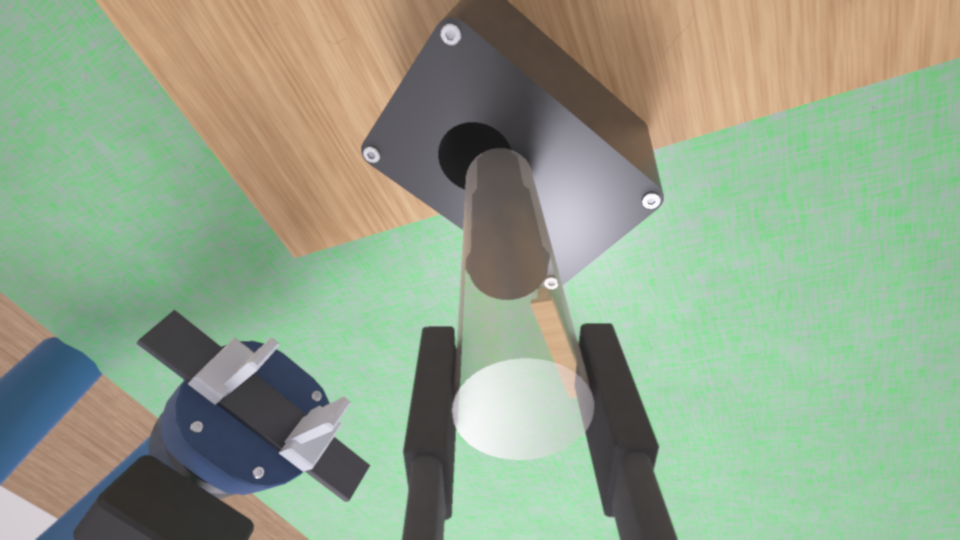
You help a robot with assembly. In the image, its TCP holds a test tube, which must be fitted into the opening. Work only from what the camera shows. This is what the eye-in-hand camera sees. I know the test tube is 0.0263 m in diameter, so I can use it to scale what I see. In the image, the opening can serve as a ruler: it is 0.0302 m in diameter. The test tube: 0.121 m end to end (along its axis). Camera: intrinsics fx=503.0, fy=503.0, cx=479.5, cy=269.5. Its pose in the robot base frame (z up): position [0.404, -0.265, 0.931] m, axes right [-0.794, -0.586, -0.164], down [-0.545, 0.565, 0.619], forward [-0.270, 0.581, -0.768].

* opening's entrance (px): (475, 158)
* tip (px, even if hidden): (499, 180)
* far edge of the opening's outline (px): (465, 190)
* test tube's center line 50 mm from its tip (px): (505, 238)
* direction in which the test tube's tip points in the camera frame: [0.00, -0.51, 0.86]
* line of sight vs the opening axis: 28.1 degrees
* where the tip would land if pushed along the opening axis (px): (500, 175)
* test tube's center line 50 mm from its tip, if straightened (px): (478, 256)

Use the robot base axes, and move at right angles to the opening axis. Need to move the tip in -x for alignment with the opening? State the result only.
no

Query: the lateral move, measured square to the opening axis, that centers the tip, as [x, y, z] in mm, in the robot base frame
[12.1, 1.0, 0.0]

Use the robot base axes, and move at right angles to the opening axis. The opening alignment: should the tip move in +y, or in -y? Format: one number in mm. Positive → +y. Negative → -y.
1

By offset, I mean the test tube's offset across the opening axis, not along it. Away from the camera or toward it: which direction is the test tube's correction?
Toward the camera.

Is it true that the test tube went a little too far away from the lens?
Yes

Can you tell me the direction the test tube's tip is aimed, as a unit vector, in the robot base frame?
[0.05, 0.21, -0.98]

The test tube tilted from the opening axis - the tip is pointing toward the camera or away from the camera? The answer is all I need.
away

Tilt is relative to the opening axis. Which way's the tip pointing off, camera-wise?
Away from the camera.

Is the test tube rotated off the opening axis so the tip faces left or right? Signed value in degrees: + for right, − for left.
-6.9
